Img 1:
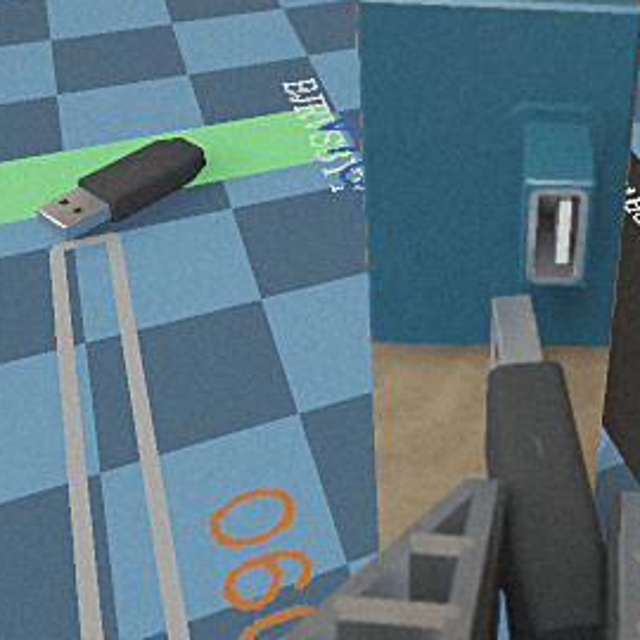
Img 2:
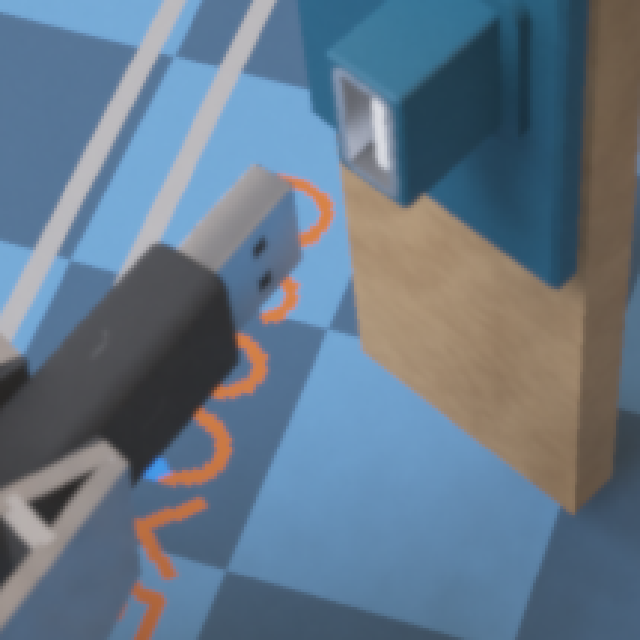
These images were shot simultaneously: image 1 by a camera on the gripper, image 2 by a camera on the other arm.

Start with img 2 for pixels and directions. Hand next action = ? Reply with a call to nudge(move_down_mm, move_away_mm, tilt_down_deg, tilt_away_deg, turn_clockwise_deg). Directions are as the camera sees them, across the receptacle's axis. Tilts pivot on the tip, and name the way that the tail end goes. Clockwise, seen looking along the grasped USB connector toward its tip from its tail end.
nudge(0.0, -10.7, -7, 5, 0)

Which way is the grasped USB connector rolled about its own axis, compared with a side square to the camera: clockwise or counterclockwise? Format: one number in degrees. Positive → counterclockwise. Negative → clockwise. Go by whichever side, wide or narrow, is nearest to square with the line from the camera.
27

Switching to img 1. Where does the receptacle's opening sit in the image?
(556, 236)

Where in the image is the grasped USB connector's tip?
(509, 333)

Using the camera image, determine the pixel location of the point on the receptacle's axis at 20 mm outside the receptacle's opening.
(559, 356)

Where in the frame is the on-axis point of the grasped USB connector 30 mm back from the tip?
(548, 552)

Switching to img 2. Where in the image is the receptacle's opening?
(366, 134)

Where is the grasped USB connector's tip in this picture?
(279, 210)

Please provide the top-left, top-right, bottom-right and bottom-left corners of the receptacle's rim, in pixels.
(341, 74), (383, 105), (391, 191), (350, 161)

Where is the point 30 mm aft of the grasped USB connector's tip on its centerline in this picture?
(71, 447)

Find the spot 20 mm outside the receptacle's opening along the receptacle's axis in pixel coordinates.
(204, 276)

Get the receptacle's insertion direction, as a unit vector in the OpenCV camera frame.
[0.66, -0.65, 0.39]

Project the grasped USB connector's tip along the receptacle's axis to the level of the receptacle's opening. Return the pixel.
(331, 165)

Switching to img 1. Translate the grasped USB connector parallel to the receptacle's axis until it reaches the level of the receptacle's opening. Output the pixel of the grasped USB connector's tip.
(510, 294)
